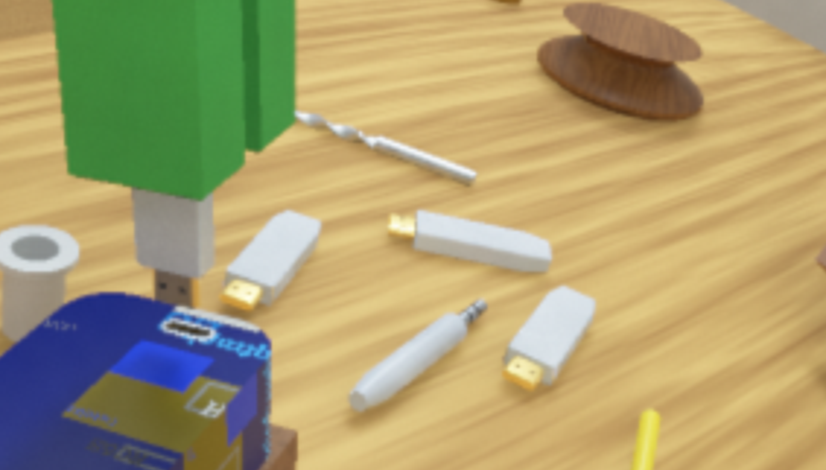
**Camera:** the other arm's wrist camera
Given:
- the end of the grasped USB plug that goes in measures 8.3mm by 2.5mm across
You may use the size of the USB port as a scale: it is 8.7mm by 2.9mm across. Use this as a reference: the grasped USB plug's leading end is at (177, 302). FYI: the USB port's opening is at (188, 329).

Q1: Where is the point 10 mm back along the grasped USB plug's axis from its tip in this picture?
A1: (174, 248)
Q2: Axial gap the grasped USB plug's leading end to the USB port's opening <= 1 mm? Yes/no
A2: No
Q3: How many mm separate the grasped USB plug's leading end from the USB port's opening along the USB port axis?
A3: 7.4 mm
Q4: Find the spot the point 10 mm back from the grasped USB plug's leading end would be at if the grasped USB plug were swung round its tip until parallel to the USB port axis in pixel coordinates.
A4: (174, 248)
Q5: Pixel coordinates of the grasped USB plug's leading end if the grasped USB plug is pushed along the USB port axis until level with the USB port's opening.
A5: (178, 340)
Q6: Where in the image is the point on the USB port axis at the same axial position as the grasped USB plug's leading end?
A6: (186, 291)
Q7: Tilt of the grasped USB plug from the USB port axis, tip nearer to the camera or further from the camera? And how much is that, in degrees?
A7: 0 degrees
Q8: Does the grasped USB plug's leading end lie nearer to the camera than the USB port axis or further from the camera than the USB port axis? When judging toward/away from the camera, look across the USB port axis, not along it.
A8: Nearer
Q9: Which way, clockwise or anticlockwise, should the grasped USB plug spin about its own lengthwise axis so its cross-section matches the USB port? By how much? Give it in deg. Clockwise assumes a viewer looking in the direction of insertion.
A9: Can't tell exactly from this view: somewhere between 13 degrees clockwise and 14 degrees anticlockwise. I'd look again from closer, or from another side.
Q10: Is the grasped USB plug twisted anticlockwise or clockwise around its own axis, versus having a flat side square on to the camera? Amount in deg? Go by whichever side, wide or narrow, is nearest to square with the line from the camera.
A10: Can't tell exactly from this view: somewhere between 53 degrees clockwise and 25 degrees clockwise. A closer look or another angle would help.
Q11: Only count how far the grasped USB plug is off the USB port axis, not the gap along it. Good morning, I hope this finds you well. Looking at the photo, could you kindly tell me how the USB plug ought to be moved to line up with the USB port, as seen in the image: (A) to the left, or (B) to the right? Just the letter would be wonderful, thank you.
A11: B
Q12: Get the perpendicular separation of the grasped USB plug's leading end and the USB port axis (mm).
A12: 3.8
